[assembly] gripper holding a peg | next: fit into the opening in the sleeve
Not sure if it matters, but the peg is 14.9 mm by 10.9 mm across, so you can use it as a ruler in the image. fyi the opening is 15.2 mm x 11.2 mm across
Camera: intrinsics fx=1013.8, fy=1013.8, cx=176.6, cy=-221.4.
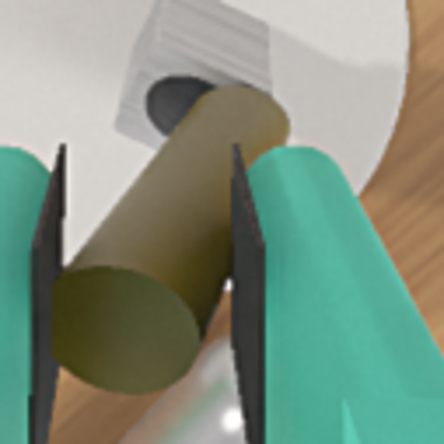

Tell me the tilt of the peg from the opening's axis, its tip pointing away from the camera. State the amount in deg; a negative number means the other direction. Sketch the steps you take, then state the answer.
Tip at (240, 123)
50 mm back along its center line: (150, 273)
If it were straight, that would be at (241, 374)
The difference has a component of 81.4 px towards the camera
At about 9.23 px/mm, that's 81.4 / 9.23 = 8.8 mm
Its back end leans asin(8.8 / 50) = 10° that way, so its tip points away from the camera
So: 10
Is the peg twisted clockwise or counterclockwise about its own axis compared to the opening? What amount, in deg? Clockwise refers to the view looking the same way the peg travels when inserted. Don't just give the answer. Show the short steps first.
Across its tip, its midline runs from (191, 117) to (290, 129)
Matched to the opening, that would run from (196, 98) to (285, 149)
So it's rolled about 24° counterclockwise
So: 24 deg counterclockwise
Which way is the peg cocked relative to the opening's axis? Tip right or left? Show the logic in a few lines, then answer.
Tip at (240, 123)
50 mm back along its center line: (150, 273)
If it were straight, that would be at (241, 374)
The difference has a component of 95.3 px left
At about 10.22 px/mm, that's 95.3 / 10.22 = 9.3 mm
Its back end leans asin(9.3 / 50) = 11° that way, so its tip points right
So: Right
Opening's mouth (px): (192, 112)
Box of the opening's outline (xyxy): [144, 74, 241, 150]
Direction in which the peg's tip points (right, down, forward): [0.24, 0.03, 0.97]
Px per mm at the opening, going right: 6.7
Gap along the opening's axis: 2.8 mm
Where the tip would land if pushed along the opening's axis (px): (240, 114)
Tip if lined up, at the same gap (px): (192, 122)
